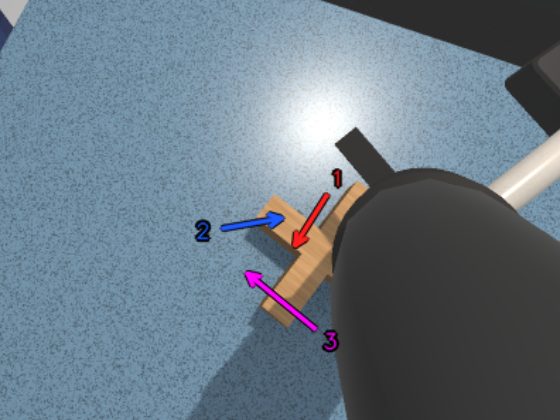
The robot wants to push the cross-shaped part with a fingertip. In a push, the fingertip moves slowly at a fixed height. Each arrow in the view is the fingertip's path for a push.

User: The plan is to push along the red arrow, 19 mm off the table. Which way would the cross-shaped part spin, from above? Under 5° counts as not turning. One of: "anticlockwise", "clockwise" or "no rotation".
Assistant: anticlockwise
